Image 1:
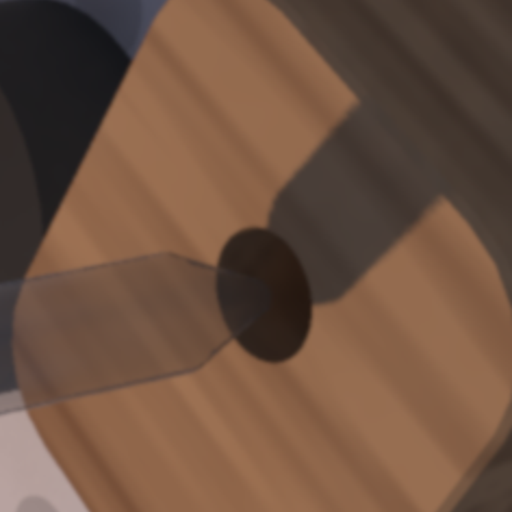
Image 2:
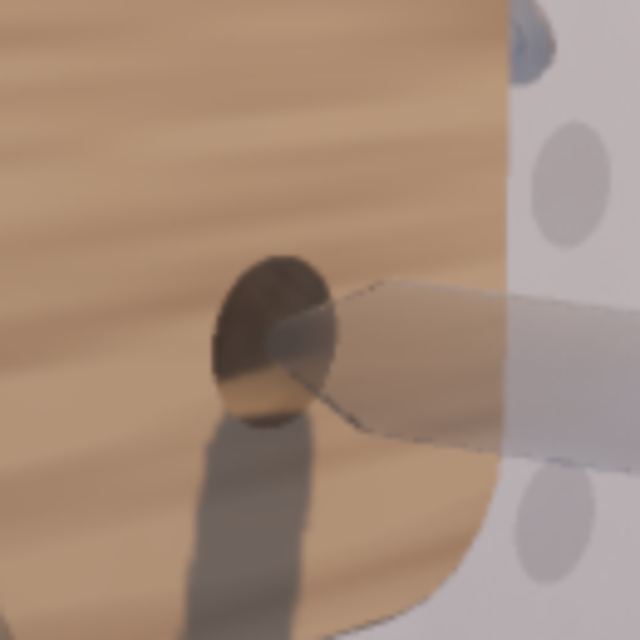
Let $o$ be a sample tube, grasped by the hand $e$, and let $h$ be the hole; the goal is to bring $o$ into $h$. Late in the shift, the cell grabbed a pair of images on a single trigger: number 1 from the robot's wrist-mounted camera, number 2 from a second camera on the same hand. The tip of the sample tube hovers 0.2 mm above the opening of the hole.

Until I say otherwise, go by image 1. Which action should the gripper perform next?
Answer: It's lined up and straight, so push it straight in.
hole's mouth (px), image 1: (262, 295)
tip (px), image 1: (261, 295)
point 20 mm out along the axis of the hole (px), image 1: (55, 338)
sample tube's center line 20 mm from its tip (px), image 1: (54, 337)
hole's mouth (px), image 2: (275, 342)
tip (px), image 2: (277, 342)
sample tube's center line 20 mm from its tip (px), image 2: (536, 378)
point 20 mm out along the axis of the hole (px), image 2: (533, 376)
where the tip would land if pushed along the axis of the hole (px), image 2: (276, 341)
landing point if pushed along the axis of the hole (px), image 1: (262, 294)
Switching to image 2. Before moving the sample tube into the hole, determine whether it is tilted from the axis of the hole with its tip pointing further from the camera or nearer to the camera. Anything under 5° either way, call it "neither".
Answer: neither
